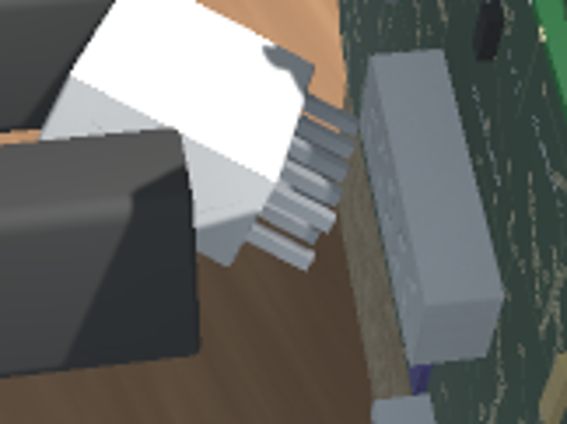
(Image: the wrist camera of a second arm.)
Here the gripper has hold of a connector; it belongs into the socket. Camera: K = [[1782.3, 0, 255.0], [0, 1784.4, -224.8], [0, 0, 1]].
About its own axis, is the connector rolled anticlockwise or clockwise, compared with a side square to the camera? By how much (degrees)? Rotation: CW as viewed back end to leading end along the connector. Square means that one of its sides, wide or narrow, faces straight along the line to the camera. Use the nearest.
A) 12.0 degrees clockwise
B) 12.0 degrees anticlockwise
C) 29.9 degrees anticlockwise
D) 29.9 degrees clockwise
D

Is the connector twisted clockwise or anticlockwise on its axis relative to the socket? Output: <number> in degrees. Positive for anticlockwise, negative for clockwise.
27.2

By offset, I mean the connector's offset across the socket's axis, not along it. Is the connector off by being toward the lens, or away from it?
Toward the lens, 4.0 mm.

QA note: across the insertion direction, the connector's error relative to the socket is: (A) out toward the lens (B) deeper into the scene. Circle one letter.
A

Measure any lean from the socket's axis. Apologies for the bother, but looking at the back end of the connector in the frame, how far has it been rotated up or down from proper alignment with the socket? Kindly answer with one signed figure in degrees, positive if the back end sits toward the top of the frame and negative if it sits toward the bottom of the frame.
+32.8°

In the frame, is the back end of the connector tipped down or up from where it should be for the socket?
up

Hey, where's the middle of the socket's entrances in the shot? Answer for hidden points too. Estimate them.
(389, 206)

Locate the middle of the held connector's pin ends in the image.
(335, 192)

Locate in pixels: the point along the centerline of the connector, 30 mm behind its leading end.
(83, 61)

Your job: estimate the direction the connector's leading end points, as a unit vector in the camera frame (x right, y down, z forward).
[0.89, 0.46, -0.03]

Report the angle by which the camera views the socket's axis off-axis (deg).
80.0 degrees

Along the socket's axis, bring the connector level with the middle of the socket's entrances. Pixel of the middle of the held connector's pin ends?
(393, 185)
